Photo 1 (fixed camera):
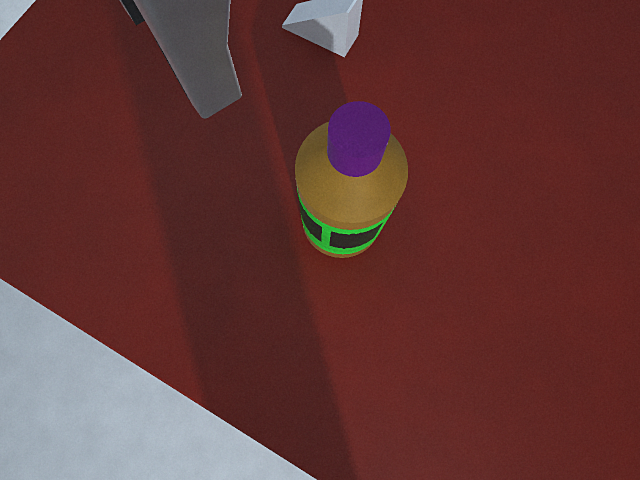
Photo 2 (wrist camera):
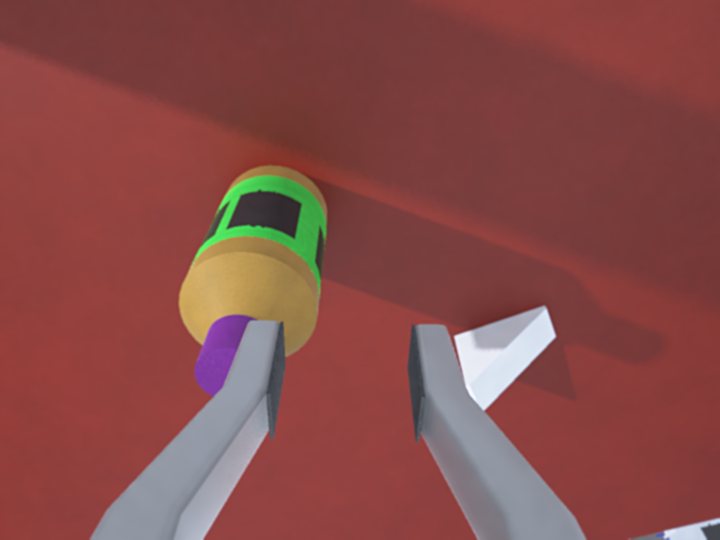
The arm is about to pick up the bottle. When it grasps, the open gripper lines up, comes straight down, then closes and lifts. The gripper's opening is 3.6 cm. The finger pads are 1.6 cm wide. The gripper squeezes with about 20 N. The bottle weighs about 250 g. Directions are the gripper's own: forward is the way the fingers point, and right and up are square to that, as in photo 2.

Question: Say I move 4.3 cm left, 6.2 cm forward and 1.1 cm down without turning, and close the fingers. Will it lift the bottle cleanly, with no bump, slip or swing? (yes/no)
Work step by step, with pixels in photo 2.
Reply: Open fingertips: (193, 260) and (285, 262)
Their height above the table: 11.9 cm
Way in: clear.
Between the pads: nothing. They close 1.6 cm to the side of it.
Answer: no
